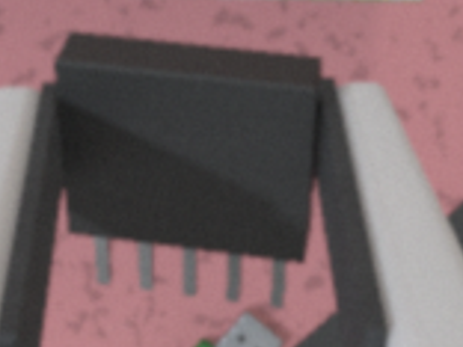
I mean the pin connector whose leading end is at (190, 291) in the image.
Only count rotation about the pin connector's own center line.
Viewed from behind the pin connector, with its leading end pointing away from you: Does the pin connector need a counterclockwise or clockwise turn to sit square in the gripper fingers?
Counterclockwise

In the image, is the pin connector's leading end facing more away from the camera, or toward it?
Away

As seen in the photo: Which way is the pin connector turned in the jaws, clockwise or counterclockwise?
Clockwise

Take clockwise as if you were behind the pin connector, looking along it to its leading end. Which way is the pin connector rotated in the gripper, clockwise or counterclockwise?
Clockwise
